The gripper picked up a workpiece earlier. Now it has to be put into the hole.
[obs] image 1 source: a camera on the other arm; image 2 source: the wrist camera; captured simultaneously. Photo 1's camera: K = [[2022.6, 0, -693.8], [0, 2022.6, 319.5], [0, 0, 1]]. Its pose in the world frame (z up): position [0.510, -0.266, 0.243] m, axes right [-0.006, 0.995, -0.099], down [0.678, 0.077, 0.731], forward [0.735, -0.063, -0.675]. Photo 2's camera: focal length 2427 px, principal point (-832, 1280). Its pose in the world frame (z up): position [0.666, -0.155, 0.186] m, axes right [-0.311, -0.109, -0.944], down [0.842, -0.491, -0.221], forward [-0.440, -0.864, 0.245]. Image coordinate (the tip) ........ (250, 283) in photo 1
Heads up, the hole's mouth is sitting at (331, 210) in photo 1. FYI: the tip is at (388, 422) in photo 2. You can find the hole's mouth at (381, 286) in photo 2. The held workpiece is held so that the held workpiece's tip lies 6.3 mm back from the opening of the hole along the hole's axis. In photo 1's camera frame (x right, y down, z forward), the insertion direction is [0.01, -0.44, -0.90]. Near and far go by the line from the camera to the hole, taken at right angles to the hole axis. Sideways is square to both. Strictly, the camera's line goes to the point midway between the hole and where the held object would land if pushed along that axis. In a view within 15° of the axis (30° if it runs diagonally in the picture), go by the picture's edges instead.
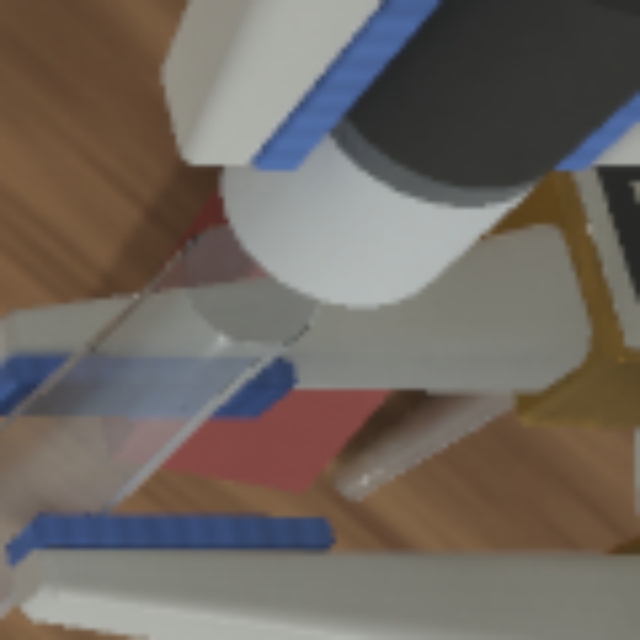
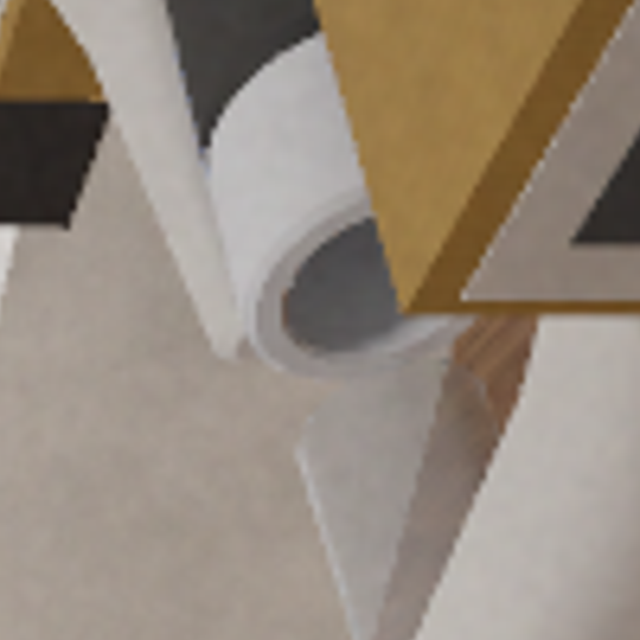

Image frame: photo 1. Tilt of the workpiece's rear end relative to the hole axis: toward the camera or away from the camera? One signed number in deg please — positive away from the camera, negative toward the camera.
2
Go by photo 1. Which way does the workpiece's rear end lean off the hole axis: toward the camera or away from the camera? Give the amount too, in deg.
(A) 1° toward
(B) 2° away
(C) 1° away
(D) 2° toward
B
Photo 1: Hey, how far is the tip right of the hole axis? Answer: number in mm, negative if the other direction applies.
-0.4
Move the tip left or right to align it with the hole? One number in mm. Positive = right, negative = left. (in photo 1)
0.4
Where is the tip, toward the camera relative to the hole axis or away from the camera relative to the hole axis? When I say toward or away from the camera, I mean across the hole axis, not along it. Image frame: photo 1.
Toward
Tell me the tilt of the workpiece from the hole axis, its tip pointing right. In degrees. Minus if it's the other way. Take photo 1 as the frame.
2
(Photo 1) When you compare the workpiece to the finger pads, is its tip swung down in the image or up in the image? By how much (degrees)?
Down, 2°
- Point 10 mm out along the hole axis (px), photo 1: (238, 308)
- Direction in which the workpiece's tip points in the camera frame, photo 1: [0.01, -0.40, -0.92]
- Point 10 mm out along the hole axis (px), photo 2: (433, 469)
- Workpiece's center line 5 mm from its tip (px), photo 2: (421, 516)
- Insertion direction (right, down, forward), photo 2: [0.03, -0.89, 0.46]
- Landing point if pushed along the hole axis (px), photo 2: (357, 309)
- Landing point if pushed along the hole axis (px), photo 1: (309, 219)
